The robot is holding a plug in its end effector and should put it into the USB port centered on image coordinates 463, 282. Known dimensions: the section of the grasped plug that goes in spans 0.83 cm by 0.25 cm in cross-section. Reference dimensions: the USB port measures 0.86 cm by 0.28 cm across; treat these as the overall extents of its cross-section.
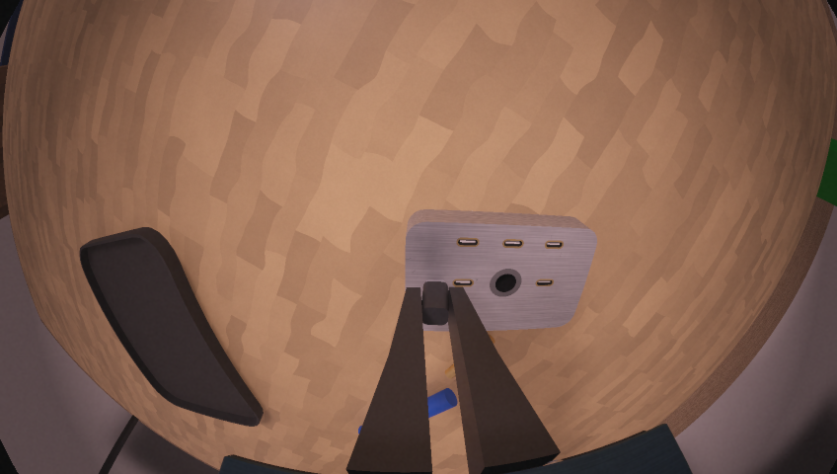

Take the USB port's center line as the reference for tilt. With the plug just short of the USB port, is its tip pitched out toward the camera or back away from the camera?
Back away from the camera

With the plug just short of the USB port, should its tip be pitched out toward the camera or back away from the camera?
Out toward the camera

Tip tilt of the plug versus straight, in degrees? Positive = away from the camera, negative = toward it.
+7°

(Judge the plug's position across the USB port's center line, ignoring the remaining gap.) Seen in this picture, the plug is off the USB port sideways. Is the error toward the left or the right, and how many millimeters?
Toward the left, 12.3 mm

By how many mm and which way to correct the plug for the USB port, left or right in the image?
12.3 mm right

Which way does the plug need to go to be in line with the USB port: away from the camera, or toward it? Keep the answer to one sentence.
It needs to go away from the camera.

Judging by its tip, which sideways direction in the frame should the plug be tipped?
Left

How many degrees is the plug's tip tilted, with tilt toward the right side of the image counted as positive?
2°
